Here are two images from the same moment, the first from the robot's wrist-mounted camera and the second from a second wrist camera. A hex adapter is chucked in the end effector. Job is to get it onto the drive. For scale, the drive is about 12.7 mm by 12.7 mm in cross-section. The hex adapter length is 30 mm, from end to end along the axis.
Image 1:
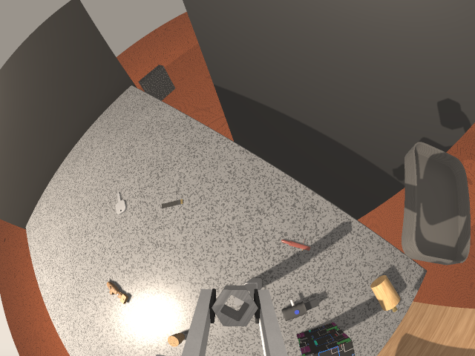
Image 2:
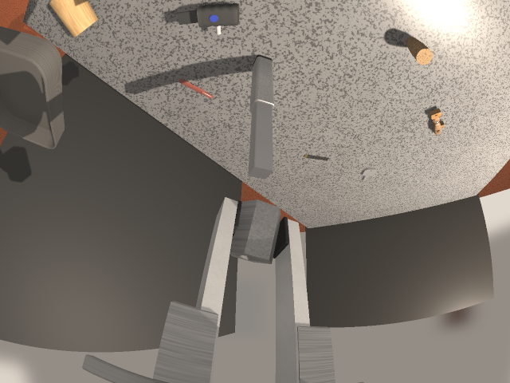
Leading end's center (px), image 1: [234, 300]
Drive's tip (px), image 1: [242, 298]
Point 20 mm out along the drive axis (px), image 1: [238, 302]
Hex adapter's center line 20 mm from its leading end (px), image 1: [234, 305]
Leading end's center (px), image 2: [261, 209]
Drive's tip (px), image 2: [260, 173]
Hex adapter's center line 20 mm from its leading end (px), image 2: [253, 240]
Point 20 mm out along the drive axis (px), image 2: [259, 203]
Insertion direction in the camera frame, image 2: [0.03, -0.91, 0.42]
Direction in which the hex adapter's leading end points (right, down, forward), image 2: [0.22, -0.87, 0.45]
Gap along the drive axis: 23 mm
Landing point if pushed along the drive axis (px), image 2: [261, 175]
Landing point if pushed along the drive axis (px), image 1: [240, 295]
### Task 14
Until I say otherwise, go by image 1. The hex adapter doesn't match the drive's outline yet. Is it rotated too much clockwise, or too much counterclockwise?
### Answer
It's rotated too much clockwise.
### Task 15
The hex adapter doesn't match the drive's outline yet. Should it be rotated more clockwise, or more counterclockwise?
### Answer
It should be rotated more counterclockwise.
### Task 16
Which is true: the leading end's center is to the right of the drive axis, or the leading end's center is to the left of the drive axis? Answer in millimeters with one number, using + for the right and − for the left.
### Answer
-2
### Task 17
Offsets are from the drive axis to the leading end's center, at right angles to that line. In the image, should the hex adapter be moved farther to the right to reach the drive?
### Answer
Yes
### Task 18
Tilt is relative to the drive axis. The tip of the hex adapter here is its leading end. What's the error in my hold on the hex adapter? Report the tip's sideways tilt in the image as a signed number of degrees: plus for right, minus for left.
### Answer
-11°
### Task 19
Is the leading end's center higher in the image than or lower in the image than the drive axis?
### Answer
Higher
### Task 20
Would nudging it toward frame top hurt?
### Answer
Yes
